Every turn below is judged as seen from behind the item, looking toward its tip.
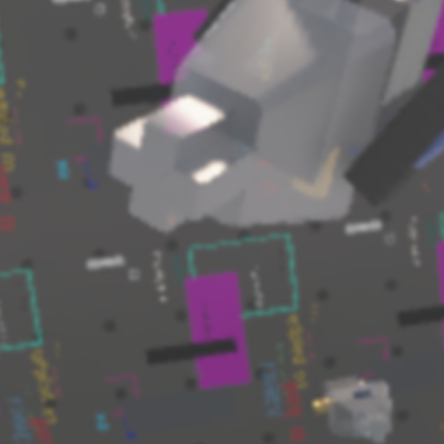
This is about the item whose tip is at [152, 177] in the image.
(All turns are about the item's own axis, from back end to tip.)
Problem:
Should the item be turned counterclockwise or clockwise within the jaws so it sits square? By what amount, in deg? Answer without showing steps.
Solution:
Counterclockwise, 19 degrees
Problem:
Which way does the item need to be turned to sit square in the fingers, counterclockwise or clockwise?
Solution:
Counterclockwise
